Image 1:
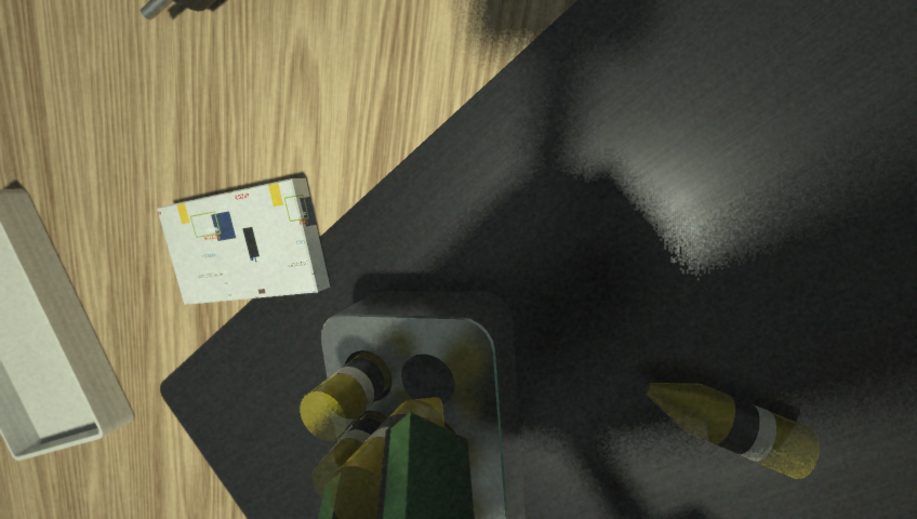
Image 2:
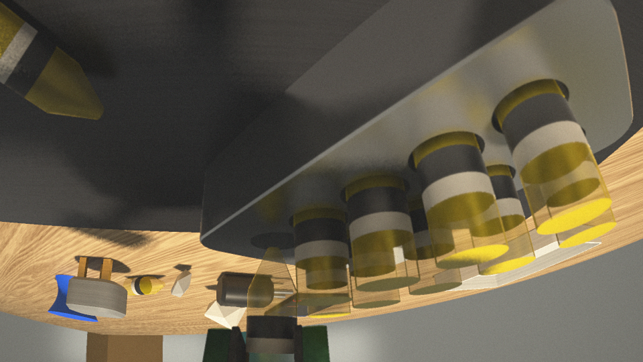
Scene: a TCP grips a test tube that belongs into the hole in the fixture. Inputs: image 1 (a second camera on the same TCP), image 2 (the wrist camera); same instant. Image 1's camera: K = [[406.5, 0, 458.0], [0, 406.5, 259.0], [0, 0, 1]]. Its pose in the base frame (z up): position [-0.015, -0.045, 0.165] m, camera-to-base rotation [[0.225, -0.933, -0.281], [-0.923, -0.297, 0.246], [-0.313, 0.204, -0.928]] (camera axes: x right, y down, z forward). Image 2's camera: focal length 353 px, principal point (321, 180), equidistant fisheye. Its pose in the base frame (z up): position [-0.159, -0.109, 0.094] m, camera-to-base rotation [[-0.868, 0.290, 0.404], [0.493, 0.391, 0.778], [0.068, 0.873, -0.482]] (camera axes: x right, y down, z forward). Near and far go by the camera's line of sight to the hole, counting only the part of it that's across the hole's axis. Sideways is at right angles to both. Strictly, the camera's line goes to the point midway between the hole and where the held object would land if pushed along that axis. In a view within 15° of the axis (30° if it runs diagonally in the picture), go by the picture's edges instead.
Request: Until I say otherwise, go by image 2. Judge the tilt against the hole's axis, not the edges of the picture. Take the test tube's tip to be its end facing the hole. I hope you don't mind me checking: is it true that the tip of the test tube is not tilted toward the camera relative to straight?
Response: No

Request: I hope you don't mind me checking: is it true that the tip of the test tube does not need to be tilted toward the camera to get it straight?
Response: Yes

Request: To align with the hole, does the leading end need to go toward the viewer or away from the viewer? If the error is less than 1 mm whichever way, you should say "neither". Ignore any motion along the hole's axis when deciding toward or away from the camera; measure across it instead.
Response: away

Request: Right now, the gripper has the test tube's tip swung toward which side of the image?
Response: Right

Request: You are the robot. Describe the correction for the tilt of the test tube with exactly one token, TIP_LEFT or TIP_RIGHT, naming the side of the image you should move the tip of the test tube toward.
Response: TIP_LEFT

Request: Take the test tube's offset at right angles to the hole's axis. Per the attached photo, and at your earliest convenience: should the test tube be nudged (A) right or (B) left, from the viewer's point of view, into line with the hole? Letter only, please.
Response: A

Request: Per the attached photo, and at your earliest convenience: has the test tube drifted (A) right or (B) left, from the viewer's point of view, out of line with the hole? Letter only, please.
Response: B
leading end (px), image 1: (436, 403)
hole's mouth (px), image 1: (427, 381)
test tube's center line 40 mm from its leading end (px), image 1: (371, 486)
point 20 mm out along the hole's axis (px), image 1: (399, 415)
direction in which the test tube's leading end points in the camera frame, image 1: [0.31, -0.13, 0.94]
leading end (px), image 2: (273, 248)
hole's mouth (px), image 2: (276, 241)
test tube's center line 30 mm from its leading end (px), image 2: (271, 341)
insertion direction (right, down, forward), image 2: [-0.07, -0.87, 0.48]
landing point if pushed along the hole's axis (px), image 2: (273, 235)
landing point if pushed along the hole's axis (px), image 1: (441, 395)
